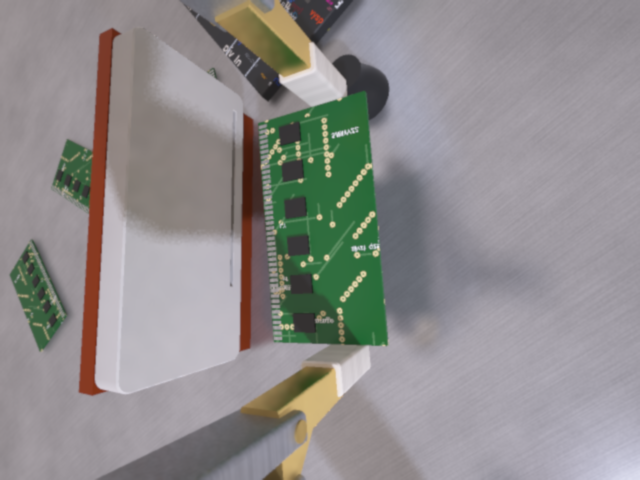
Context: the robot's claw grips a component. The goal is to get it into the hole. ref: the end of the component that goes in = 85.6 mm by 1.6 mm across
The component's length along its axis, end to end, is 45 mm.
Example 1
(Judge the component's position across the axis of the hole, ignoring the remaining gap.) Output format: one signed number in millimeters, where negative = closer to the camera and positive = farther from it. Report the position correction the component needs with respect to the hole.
22.5
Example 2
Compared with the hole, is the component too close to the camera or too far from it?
Too close
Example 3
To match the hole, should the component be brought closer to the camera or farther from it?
Farther
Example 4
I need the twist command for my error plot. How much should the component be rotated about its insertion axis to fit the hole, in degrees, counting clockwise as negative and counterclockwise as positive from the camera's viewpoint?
-4°
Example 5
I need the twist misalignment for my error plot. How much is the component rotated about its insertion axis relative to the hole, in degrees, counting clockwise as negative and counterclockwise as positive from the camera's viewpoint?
4°
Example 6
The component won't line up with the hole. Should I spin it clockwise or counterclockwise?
Spin it 4° clockwise.
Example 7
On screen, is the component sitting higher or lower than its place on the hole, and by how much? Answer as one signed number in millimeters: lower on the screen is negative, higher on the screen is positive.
-16.3 mm
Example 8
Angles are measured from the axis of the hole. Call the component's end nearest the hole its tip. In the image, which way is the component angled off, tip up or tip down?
Tip down
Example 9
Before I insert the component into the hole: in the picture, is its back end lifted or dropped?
Lifted
